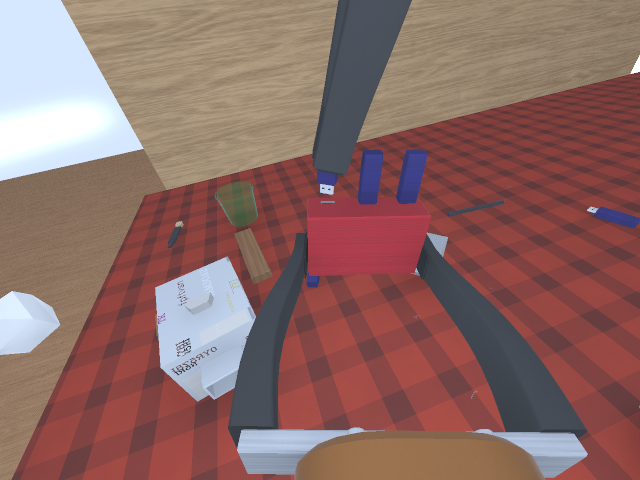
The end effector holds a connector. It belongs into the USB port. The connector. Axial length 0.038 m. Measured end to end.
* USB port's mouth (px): (327, 202)
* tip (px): (326, 193)
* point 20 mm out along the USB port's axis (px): (328, 171)
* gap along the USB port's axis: 7.2 mm
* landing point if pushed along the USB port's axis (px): (326, 203)
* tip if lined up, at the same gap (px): (327, 191)
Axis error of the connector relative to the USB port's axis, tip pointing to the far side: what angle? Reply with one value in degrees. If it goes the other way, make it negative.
0
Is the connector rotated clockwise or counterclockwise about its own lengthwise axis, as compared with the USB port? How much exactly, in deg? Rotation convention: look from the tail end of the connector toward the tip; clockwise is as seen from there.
Can't tell exactly from this view: somewhere between 23° clockwise and 11° counterclockwise. A closer look or another angle would help.
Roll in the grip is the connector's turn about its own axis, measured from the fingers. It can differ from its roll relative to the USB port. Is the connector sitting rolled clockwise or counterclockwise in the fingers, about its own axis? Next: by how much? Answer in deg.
Unclear from this view: somewhere between 40° clockwise and 7° clockwise. I'd look again from closer, or from another side.
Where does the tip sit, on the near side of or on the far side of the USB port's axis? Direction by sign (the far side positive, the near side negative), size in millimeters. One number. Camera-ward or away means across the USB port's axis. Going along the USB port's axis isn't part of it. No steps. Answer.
-2.0
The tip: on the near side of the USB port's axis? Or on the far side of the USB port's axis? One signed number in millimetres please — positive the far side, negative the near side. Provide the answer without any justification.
-2.0
